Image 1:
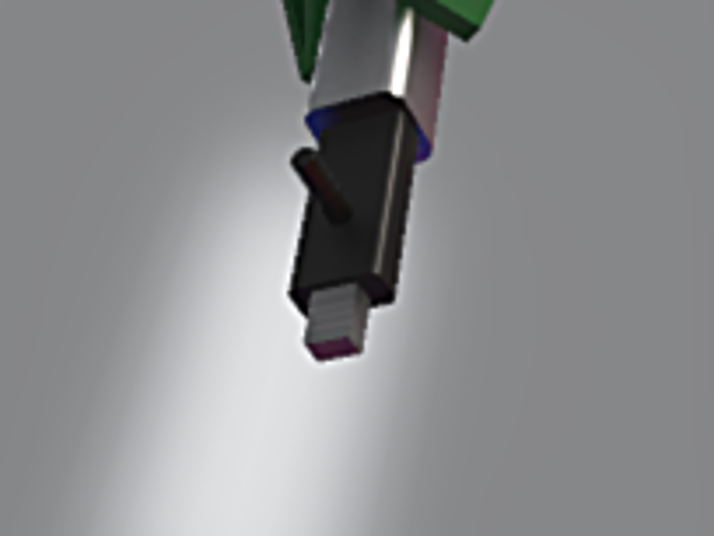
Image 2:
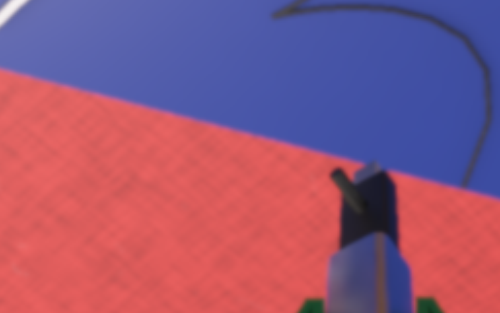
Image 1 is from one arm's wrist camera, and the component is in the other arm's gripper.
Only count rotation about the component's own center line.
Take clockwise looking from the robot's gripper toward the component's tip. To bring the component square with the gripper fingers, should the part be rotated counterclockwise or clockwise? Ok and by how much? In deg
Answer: Clockwise, 31°
